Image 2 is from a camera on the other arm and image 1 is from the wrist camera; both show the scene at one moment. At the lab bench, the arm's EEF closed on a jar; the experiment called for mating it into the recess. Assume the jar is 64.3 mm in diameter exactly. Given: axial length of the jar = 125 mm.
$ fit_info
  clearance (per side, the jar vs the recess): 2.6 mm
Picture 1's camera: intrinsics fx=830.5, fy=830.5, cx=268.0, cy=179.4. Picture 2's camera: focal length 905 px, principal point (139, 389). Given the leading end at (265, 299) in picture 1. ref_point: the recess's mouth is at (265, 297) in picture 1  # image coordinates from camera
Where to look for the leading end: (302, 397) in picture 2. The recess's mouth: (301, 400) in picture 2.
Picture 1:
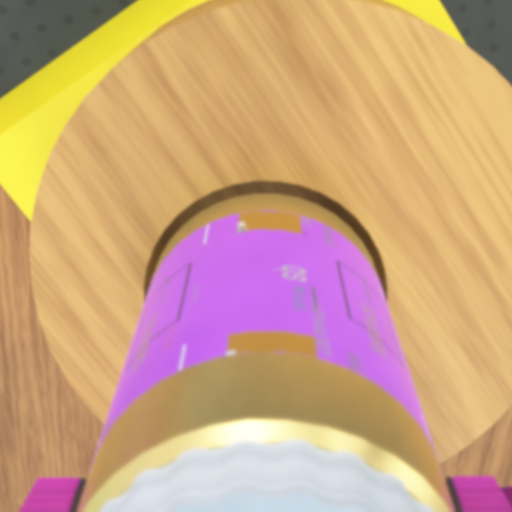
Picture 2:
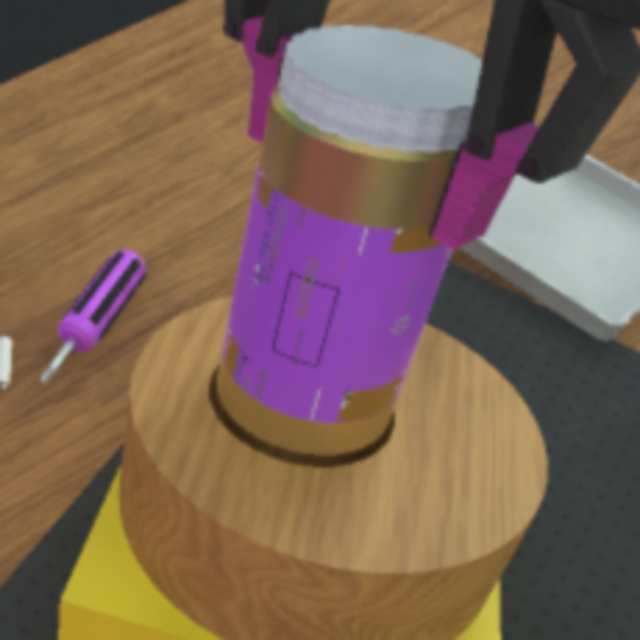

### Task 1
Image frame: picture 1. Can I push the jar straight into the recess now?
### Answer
Yes. It's lined up and straight, so guide it straight in.
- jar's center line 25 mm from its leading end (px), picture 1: (265, 341)
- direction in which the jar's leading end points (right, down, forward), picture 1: [0.00, -0.29, 0.96]
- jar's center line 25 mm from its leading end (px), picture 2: (316, 344)
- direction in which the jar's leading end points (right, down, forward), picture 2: [-0.09, 0.76, 0.64]
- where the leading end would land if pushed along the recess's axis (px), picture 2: (301, 400)
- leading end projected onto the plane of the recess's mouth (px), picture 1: (265, 297)
